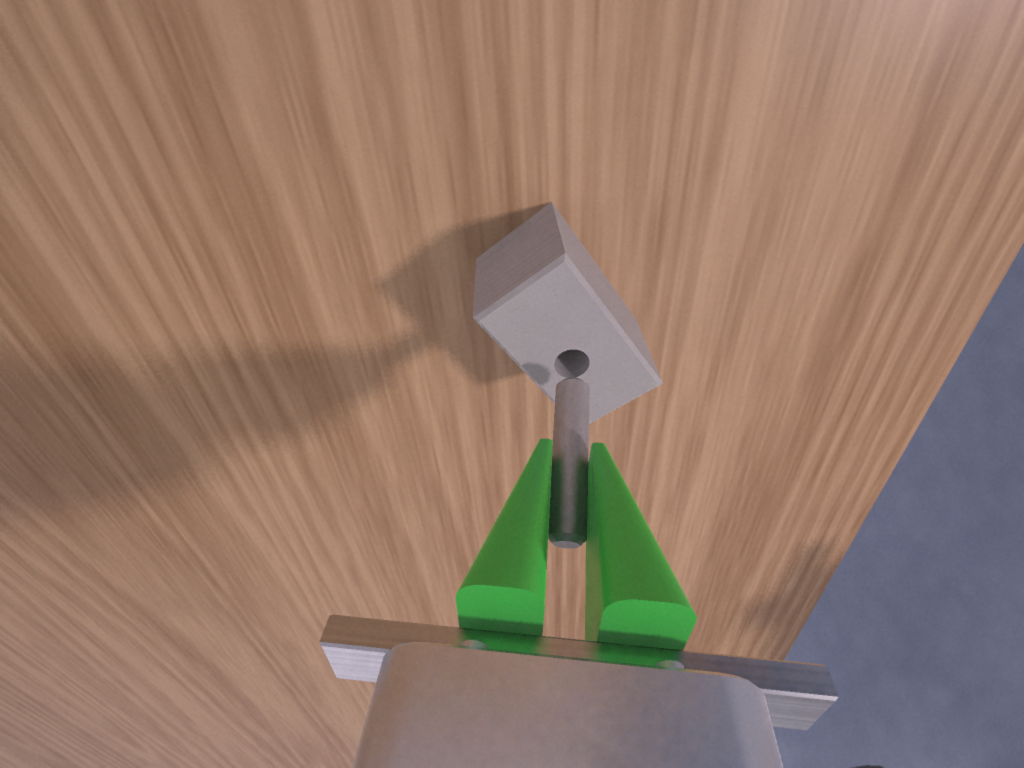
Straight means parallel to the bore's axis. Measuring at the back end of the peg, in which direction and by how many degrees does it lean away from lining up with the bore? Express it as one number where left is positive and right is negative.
+11.4°
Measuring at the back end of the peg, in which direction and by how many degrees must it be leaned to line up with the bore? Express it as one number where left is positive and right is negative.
-11.4°
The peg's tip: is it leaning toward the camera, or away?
toward
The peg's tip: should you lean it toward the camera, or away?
away
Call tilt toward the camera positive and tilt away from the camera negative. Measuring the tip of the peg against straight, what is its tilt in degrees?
+18.5°
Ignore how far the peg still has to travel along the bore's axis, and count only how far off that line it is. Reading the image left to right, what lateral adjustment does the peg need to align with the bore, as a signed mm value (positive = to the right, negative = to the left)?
+1 mm
